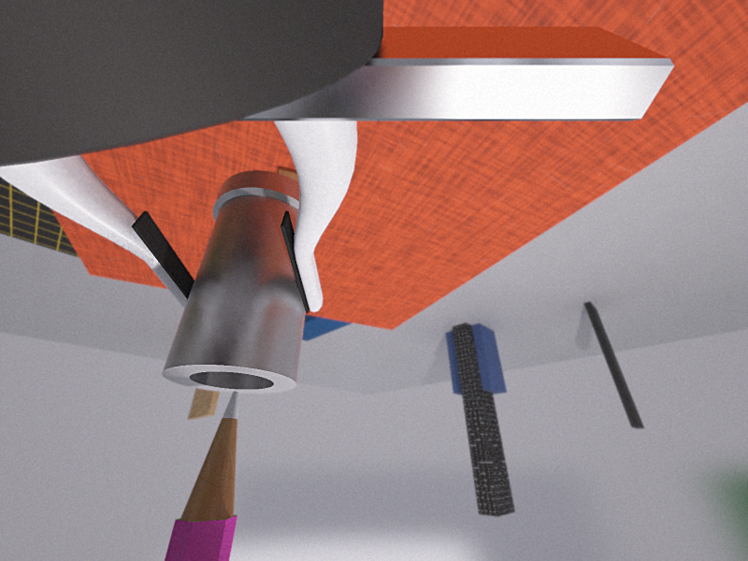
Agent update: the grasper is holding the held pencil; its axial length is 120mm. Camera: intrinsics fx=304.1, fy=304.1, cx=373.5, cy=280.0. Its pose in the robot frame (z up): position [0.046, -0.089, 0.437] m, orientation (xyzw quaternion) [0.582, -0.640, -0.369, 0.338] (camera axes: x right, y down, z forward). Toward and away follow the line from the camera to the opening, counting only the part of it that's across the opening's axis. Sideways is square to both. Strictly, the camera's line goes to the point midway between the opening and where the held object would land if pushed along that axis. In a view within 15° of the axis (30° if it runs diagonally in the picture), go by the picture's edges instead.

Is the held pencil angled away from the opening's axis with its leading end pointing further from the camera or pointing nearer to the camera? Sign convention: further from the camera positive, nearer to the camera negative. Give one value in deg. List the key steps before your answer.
Leading end at [235, 391]
20 mm back along its center line: [209, 508]
If it were straight, that would be at [209, 508]
The difference has a component of 0.1 px nearer to the camera
At about 0.68 px/mm, that's 0.1 / 0.68 = 0.1 mm
Its tail end leans asin(0.1 / 20) = 0° that way
So: 0
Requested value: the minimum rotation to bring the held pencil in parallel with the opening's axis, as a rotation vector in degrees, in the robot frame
[0, 0, 0]
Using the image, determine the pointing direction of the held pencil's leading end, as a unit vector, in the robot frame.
[-0.02, 0.00, -1.00]
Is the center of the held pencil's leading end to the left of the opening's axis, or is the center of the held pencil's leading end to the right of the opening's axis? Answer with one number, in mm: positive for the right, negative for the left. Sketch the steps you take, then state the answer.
Leading end at [235, 391], opening at [233, 381]
Gap along the axis ≈ 1.5 mm
Pushed straight in, it lands at [237, 384]
Its miss has a component of 4.6 px to the right
Scale that way ≈ 5.09 px/mm
Offset = 4.6 / 5.09 = 0.9 mm
So: 0.9
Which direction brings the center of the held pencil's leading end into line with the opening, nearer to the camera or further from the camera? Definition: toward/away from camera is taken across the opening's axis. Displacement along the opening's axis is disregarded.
nearer
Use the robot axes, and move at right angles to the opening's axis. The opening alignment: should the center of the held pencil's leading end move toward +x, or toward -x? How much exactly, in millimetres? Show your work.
Move to the right ≈ -0.9 mm, along [-0.49, -0.87, 0.01]
Move further from the camera ≈ -2.3 mm, along [-0.87, 0.49, 0.01]
x: -0.9 × -0.49 + -2.3 × -0.87 = 2.4 mm
So: 2.4 mm +x
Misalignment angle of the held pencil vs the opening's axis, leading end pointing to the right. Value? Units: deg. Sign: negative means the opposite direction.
0
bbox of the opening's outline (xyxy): [189, 371, 273, 389]
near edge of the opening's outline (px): [235, 372]
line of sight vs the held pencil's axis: 80°
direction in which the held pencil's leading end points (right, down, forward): [0.00, -0.86, 0.52]
